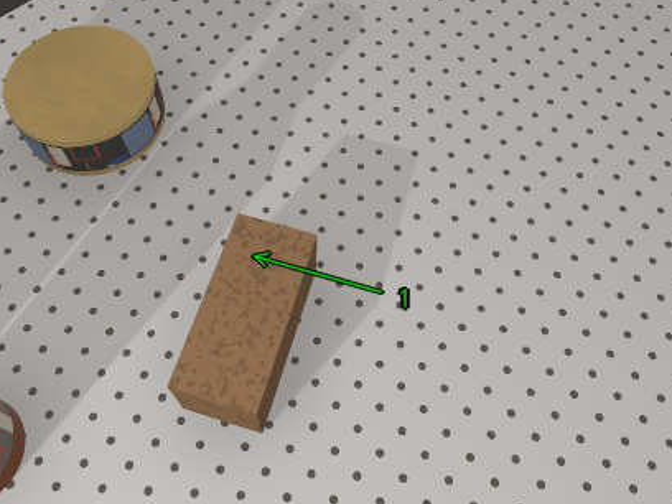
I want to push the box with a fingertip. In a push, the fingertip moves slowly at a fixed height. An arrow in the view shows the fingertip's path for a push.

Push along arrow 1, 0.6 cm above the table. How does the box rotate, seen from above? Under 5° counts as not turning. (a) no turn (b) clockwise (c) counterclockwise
c
